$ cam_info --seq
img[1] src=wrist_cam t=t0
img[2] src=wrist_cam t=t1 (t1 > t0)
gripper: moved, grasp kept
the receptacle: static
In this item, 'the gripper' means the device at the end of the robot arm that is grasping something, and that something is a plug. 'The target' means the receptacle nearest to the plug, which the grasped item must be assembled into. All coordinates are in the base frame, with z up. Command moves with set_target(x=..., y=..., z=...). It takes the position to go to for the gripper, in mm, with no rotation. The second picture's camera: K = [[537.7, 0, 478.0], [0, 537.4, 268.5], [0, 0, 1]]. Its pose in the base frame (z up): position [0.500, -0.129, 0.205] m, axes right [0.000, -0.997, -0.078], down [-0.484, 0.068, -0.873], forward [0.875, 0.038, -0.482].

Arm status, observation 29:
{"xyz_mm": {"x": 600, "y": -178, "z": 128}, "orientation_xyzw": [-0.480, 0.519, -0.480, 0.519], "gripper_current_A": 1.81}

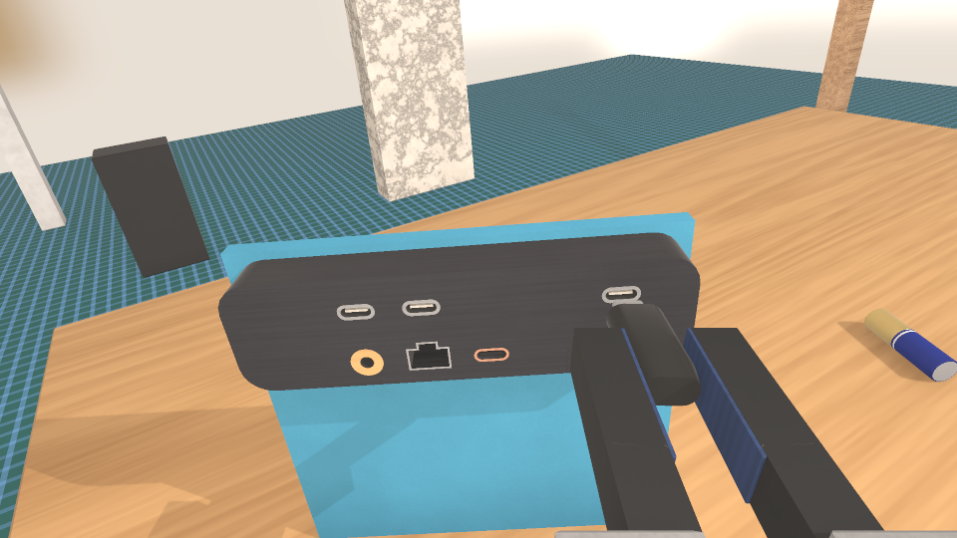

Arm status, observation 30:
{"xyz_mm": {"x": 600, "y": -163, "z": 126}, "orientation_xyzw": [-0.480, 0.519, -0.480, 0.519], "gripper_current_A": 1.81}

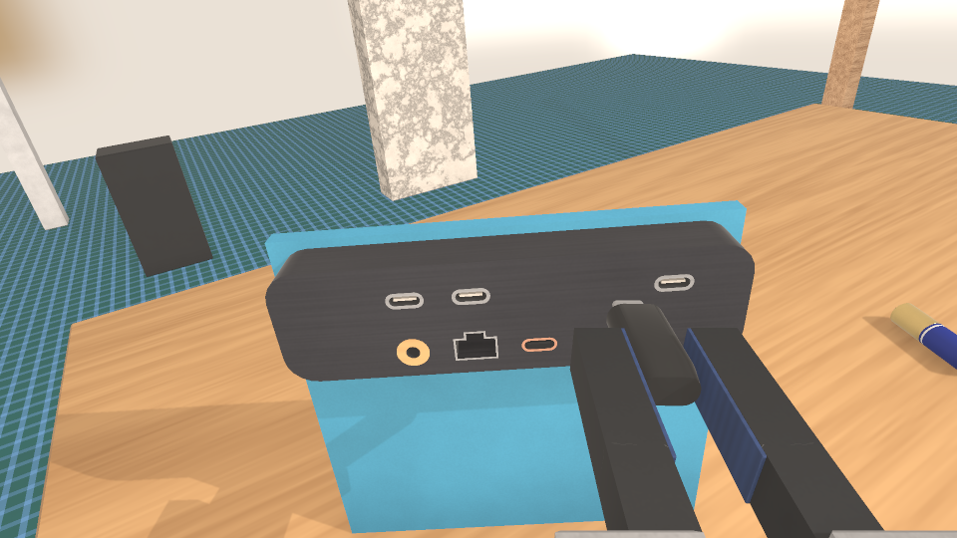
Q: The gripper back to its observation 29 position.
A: set_target(x=600, y=-178, z=128)

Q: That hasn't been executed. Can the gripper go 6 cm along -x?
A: set_target(x=540, y=-163, z=126)
